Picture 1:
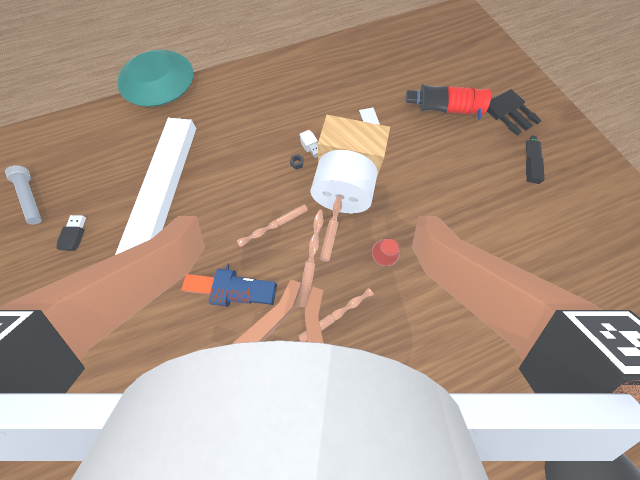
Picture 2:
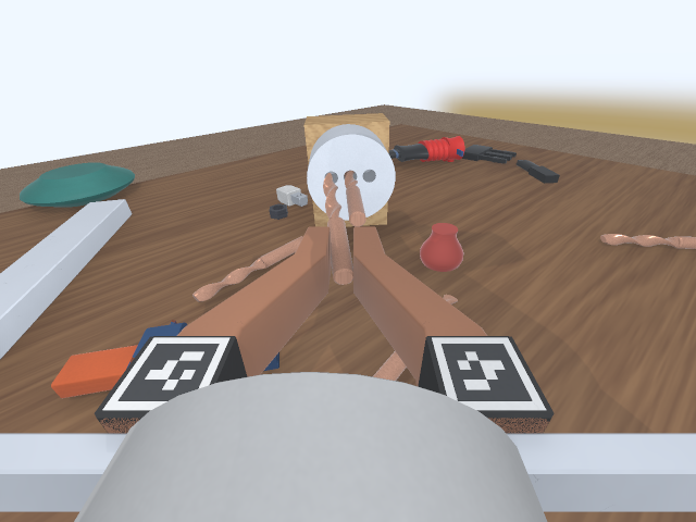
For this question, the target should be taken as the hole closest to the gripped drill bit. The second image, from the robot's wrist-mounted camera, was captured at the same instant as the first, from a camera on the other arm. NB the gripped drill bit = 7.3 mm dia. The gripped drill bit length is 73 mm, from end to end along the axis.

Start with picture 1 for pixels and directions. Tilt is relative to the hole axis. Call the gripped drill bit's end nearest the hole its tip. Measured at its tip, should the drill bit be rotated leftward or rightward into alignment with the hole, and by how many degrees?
Rightward, 4°
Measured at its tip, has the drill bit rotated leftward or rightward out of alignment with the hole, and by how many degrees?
Leftward, 4°
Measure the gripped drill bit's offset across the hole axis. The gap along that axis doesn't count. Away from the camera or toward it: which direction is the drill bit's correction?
Away from the camera.
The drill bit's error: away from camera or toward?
Toward the camera.
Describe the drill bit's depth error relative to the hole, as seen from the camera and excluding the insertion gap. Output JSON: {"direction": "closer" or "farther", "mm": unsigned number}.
{"direction": "closer", "mm": 6}
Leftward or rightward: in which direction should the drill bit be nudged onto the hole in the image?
Rightward
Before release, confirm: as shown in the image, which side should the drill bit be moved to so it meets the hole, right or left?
Right
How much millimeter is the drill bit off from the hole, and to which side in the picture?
1 mm to the left
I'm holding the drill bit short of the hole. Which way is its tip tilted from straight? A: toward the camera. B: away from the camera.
A
